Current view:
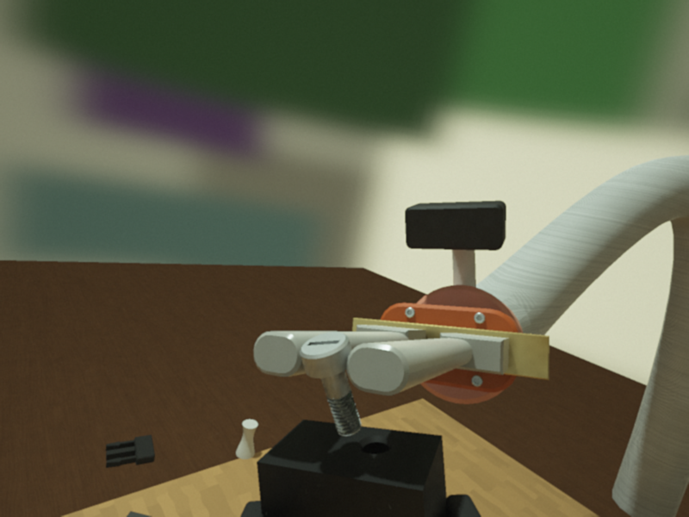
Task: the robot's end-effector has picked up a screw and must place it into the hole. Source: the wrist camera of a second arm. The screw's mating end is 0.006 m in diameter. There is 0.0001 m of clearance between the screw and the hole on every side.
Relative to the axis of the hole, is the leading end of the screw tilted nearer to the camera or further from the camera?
Further

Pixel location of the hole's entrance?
(375, 444)

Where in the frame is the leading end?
(349, 428)

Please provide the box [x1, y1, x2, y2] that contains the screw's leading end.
[337, 420, 361, 437]

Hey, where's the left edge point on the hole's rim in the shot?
(362, 445)

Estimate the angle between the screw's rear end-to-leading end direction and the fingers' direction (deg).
118°

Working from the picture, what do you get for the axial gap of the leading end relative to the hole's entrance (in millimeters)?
4.3 mm

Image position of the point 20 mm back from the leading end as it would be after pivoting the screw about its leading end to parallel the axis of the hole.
(342, 345)

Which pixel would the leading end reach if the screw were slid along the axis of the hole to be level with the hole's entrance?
(351, 446)

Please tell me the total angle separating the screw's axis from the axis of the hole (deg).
15°
